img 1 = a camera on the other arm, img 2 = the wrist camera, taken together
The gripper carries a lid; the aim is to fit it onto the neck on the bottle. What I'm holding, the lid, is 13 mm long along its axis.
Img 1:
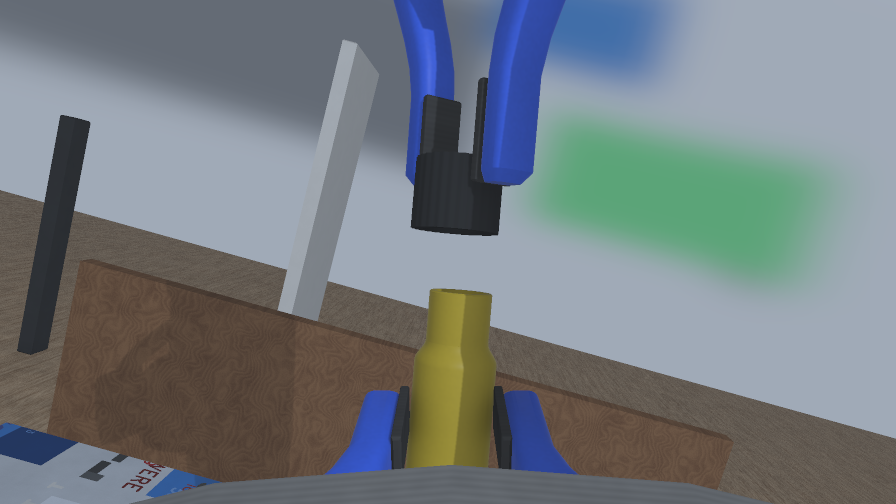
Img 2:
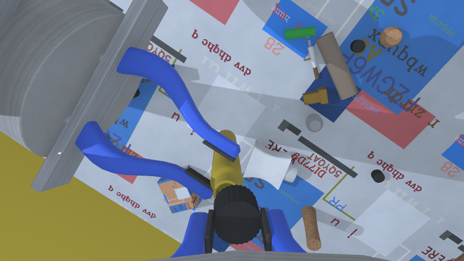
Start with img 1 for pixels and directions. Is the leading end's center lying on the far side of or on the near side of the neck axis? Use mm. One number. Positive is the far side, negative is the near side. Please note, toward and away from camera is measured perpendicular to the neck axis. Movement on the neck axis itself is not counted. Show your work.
Img 1: leading end at (454, 231), neck at (461, 291)
Img 2: leading end at (235, 204), neck at (226, 193)
Let g be the gap along the axis, d the offset away from img 1's camera, and s the offset to the right in img 1
s ≈ -2.1 mm
In img 1 it looks 11.1 mm out along the axis: 1.0 g + 0.07 d = 11.1
In img 2 it looks 3.0 mm across the axis (right is positive): 0.83 d - 0.56 s = 3.0
Solving: g = 10.9 mm, d = 2.2 mm
=> +2.2
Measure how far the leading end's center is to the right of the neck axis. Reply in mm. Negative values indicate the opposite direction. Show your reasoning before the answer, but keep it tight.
Leading end at (454, 231), neck at (461, 291)
Gap along the axis ≈ 10.9 mm
Pushed straight on, it lands at (449, 289)
Its miss has a component of 11.4 px left
Scale that way ≈ 5.42 px/mm
Offset = 11.4 / 5.42 = 2.1 mm
=> -2.1
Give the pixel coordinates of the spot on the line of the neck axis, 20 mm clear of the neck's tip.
(470, 182)
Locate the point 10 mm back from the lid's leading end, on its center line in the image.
(459, 177)
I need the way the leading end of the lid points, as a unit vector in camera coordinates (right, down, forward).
[-0.08, 1.00, -0.01]
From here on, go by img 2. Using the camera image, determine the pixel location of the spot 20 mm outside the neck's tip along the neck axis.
(227, 218)
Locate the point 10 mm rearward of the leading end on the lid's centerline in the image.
(237, 218)
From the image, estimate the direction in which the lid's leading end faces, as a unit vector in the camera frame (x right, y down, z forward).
[-0.06, -0.26, 0.96]
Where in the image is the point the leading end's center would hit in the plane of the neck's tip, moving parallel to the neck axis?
(234, 192)
